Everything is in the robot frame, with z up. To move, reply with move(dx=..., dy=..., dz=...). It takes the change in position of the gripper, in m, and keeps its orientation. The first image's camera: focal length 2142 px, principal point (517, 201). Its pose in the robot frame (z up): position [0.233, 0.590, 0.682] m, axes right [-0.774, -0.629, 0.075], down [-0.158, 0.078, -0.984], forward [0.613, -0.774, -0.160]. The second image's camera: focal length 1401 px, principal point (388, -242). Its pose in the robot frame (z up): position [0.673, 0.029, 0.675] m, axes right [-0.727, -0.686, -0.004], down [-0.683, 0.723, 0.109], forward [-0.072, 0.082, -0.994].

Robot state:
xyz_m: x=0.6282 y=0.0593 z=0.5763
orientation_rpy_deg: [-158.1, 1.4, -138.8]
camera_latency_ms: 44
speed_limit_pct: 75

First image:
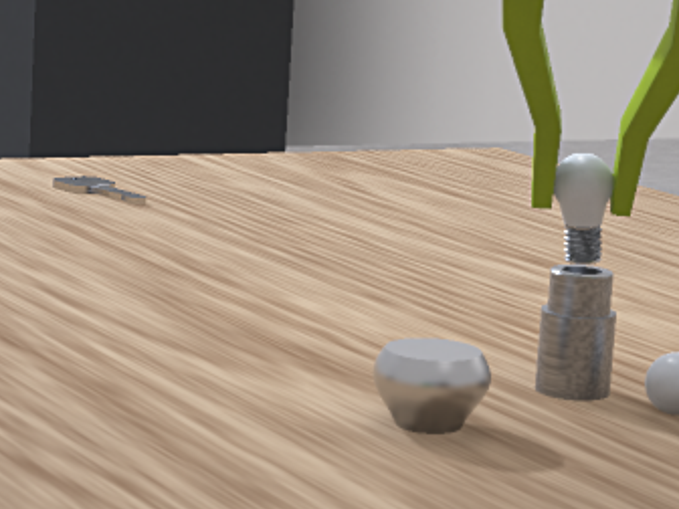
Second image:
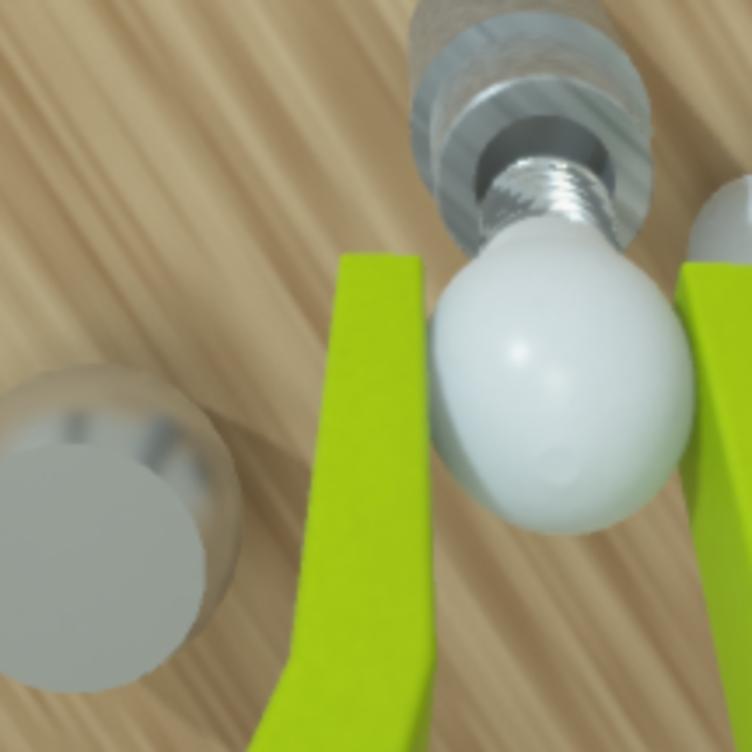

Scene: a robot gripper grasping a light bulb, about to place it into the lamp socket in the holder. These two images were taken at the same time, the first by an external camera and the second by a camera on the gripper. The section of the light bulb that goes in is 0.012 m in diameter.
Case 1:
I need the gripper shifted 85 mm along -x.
move(dx=-0.0850, dy=0.0000, dz=0.0000)
